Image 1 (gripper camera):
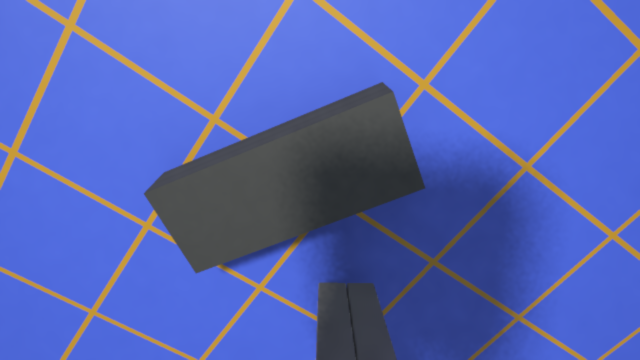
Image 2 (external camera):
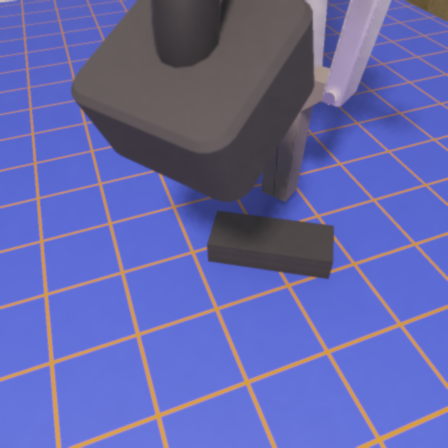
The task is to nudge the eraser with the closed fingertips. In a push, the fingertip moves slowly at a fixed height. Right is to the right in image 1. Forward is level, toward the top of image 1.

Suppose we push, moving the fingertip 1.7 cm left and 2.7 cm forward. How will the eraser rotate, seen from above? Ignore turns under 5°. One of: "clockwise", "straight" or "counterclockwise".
clockwise

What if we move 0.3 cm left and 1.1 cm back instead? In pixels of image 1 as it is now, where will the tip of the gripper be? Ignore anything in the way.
(332, 337)

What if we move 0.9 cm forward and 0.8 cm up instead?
(349, 296)
